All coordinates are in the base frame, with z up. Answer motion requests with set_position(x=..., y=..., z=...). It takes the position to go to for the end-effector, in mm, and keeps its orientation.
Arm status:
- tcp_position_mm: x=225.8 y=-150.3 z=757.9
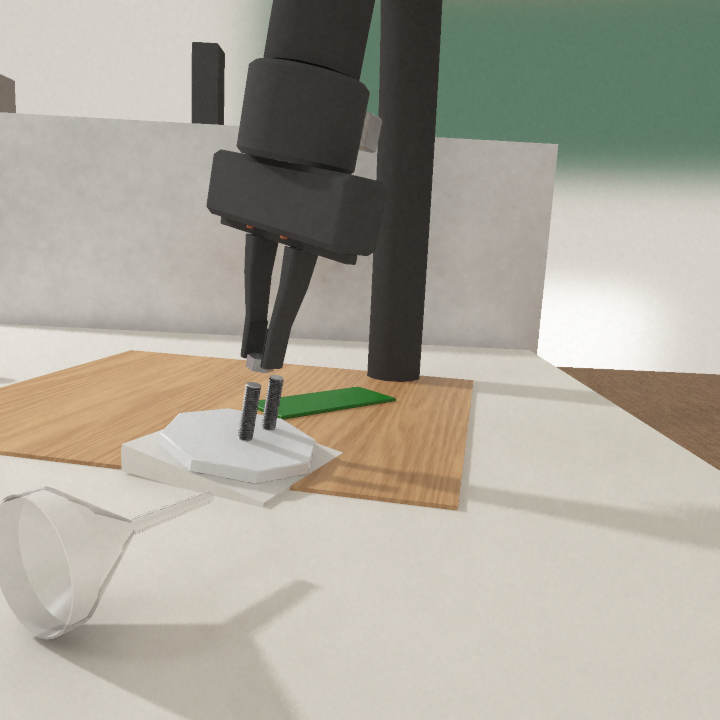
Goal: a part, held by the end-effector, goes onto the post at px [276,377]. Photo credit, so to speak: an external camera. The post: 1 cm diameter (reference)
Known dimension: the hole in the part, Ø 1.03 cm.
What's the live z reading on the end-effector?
757.9 mm
